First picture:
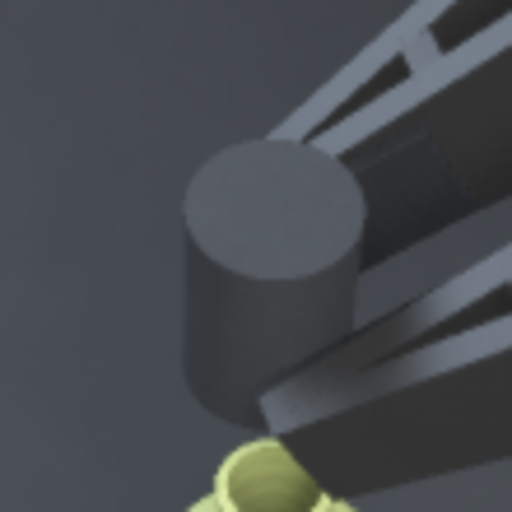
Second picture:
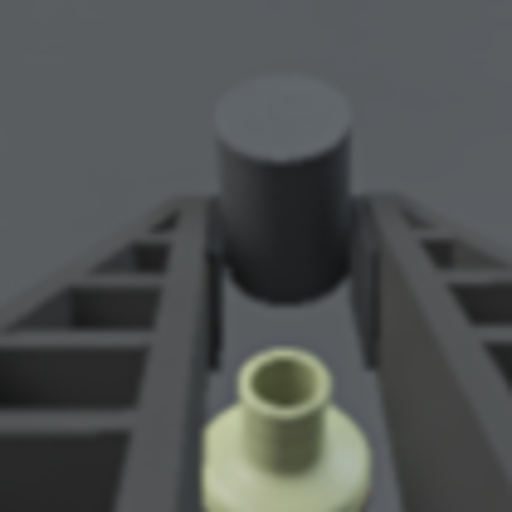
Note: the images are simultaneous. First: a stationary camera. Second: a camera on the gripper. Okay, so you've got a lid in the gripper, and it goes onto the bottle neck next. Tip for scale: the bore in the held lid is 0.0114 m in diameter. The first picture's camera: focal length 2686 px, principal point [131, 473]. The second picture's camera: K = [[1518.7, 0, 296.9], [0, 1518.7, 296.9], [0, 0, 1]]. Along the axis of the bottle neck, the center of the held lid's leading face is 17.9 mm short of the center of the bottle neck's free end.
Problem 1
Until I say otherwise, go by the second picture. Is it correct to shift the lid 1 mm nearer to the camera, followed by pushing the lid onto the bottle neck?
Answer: Not yet. Tilt the lid's upper end 2 degrees to the right, pivoting on its leading end. Then make that move, and guide it straight on.
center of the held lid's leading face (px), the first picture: [265, 363]
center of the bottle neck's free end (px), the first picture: [275, 485]
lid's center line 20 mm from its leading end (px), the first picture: [274, 214]
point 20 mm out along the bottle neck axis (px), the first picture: [279, 347]
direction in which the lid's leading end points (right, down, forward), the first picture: [0.01, 0.55, 0.84]
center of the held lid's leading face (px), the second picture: [288, 264]
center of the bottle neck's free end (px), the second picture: [284, 382]
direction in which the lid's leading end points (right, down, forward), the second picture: [0.02, 0.71, 0.70]
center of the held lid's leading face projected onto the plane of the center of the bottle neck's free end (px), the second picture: [286, 375]
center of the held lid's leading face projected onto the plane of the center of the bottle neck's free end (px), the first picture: [262, 486]
